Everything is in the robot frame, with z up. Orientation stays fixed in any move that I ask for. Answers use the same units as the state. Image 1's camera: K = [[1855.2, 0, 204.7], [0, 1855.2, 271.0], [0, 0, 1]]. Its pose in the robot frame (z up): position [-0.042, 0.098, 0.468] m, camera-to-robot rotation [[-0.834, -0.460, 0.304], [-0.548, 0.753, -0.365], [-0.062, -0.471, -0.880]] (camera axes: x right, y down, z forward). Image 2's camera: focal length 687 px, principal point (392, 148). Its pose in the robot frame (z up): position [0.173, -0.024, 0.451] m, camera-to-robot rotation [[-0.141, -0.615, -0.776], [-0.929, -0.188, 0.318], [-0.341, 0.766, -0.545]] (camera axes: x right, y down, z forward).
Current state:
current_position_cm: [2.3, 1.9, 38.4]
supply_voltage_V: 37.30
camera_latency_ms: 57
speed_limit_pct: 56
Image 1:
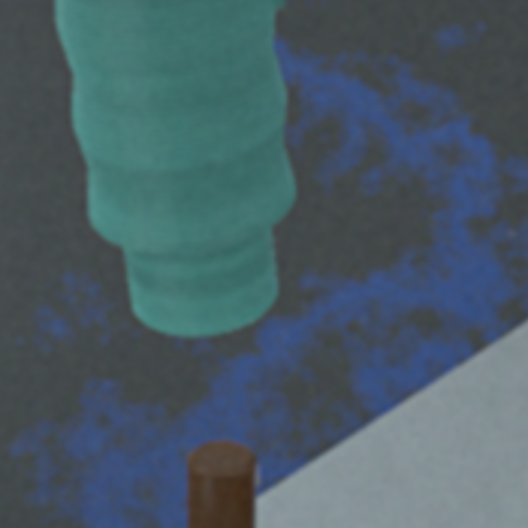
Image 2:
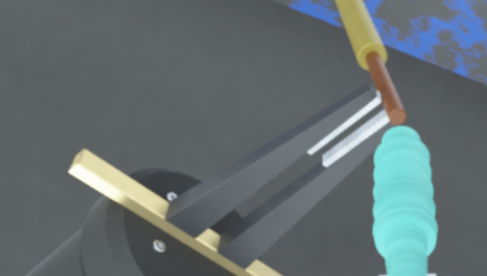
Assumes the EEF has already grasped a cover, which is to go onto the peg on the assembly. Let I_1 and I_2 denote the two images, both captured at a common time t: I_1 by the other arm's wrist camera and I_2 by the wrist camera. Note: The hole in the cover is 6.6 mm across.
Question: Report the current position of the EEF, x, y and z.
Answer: [2.3, 1.9, 38.4]

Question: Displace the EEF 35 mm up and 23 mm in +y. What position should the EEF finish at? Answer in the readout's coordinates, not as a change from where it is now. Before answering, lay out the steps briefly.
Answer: Now at [2.3, 1.9, 38.4]
Move by [0.0, 2.3, 3.5]
x: 2.3 + 0.0 = 2.3
y: 1.9 + 2.3 = 4.2
z: 38.4 + 3.5 = 41.9
So: [2.3, 4.2, 41.9]

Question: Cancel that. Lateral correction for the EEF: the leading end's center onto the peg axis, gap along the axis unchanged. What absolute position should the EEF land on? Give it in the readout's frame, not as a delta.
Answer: [2.2, 1.7, 38.3]
